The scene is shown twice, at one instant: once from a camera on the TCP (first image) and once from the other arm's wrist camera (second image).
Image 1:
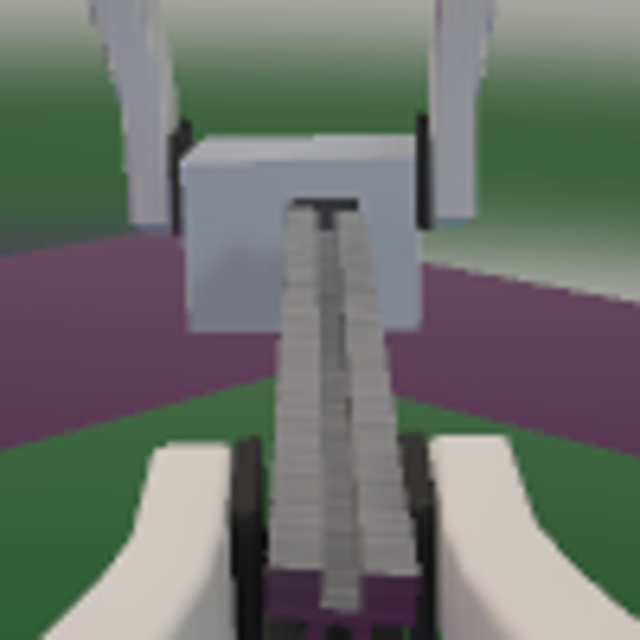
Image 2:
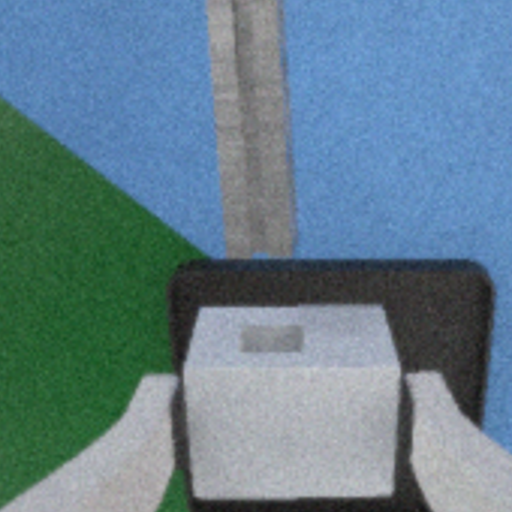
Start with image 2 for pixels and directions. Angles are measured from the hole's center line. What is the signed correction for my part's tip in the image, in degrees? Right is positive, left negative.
-3°
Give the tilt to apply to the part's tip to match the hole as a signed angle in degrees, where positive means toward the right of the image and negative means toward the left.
-3°
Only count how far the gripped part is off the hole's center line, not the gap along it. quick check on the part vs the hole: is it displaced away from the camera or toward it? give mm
toward the camera, 1 mm
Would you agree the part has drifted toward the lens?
Yes
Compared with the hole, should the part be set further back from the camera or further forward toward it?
Further back
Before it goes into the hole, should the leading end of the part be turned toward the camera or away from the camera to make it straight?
away
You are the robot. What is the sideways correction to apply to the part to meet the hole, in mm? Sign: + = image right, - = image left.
+1 mm
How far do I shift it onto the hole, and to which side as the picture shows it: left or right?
1 mm to the right
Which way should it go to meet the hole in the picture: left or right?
Right
